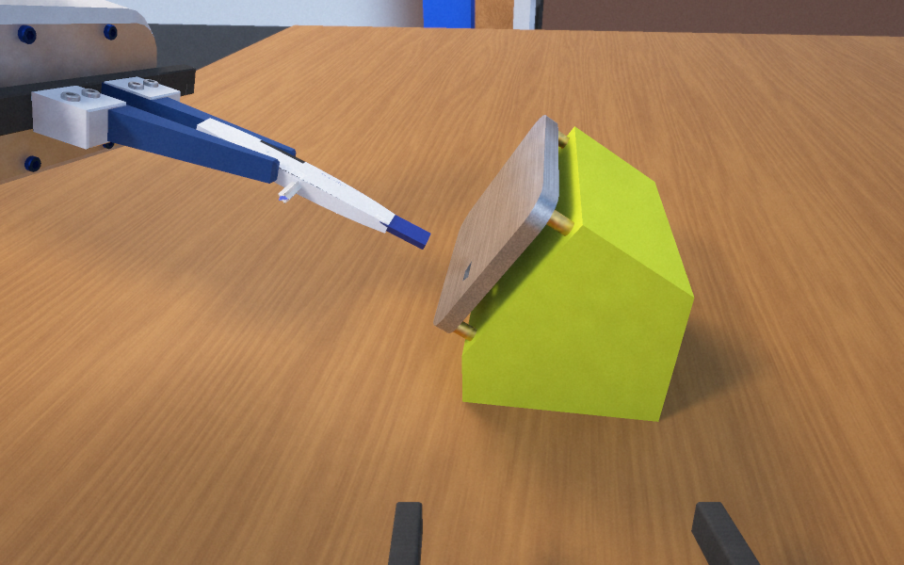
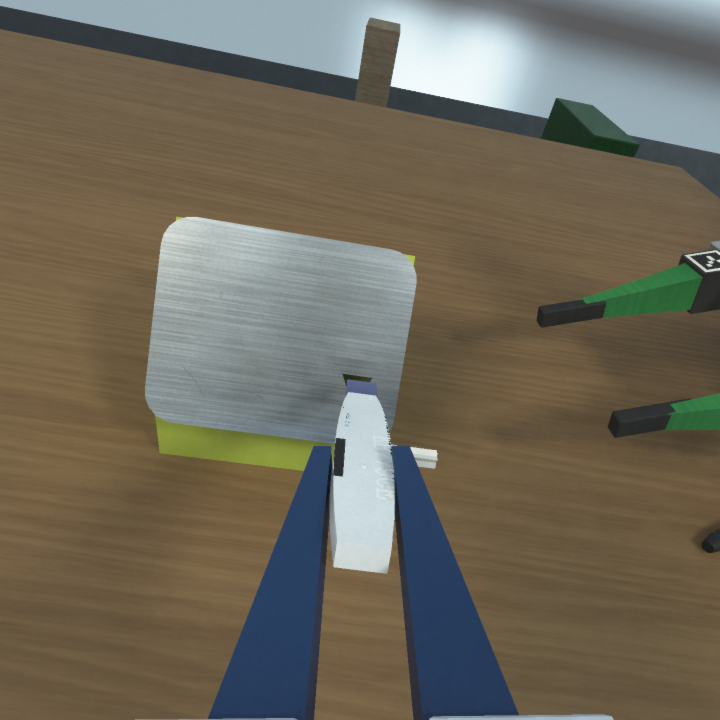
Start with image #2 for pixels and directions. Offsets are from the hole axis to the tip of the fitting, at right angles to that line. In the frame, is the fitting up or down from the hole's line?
It's up from the line in the frame.
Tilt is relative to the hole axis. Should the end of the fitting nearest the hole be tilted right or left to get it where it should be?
left
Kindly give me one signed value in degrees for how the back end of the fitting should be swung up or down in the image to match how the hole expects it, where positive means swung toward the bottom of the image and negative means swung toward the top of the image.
-5.7°
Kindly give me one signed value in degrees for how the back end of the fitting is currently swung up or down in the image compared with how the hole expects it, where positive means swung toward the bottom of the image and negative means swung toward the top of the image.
+5.7°
